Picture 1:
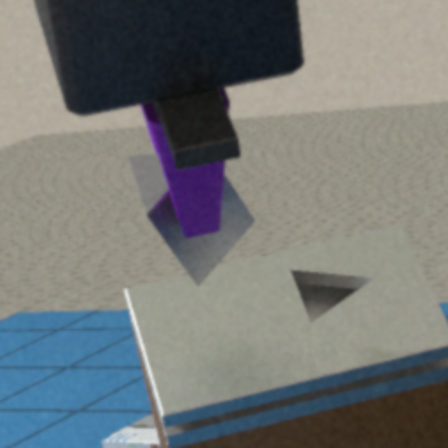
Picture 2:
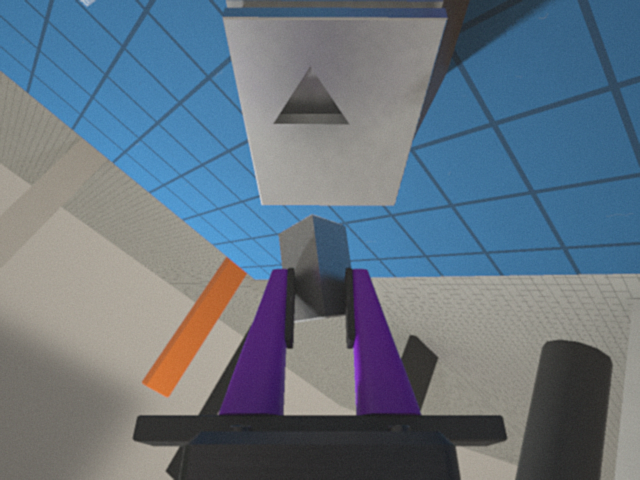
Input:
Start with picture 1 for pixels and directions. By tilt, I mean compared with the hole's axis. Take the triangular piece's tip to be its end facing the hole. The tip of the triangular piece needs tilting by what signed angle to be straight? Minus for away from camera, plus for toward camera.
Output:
+10°

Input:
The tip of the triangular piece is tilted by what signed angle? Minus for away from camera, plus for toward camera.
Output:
-10°

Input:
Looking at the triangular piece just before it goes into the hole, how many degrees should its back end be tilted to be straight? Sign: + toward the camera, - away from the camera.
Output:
-10°

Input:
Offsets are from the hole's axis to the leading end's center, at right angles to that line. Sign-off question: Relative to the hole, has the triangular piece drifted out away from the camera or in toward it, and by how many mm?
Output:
In toward the camera, 4 mm

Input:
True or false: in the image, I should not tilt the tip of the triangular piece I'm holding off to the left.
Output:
False

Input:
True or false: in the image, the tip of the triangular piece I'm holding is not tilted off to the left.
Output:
True

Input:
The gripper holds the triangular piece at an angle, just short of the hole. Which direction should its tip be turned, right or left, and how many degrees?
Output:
Left, 17 degrees

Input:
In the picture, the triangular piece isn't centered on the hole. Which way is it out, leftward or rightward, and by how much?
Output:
Leftward, 29 mm

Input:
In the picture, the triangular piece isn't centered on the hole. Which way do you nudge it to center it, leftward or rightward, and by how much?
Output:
Rightward, 29 mm
